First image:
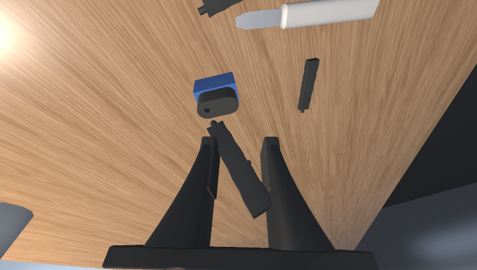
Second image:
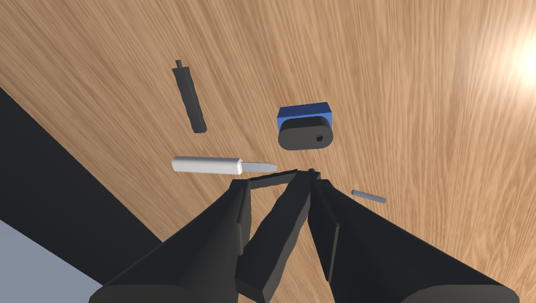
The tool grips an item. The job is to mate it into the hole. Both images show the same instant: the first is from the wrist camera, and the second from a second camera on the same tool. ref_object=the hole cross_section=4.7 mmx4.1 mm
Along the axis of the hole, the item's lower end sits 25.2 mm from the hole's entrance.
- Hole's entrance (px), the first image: [207, 110]
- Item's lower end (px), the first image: [213, 122]
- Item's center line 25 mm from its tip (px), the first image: [229, 150]
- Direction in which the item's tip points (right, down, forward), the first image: [-0.45, -0.66, 0.60]
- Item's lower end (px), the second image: [312, 171]
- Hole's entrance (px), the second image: [319, 138]
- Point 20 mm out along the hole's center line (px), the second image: [322, 155]
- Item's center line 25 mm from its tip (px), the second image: [295, 201]
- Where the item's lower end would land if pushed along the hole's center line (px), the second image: [309, 147]
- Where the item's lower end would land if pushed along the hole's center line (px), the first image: [212, 102]

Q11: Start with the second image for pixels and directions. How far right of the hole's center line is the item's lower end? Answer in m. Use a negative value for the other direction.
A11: -0.0062

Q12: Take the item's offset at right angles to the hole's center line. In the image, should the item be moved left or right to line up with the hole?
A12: Right

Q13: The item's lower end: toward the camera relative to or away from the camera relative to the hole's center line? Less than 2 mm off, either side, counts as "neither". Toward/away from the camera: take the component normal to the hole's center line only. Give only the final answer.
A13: Away

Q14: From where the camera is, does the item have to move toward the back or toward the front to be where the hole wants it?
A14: front

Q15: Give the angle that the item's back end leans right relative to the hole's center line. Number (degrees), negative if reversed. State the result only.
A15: -17

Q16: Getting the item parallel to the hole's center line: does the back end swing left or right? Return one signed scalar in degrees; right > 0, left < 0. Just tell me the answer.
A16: +17

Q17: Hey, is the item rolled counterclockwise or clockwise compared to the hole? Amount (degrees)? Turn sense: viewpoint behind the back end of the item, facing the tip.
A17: Unclear from this view: somewhere between 7° clockwise and 29° counterclockwise. A closer look or another angle would help.

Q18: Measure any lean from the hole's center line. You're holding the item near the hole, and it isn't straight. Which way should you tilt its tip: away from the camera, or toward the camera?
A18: toward

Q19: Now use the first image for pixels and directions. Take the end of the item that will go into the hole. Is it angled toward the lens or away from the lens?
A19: Toward the lens

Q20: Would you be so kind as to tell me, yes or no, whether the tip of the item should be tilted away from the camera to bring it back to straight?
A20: Yes

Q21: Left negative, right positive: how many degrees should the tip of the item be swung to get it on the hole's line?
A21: 19°
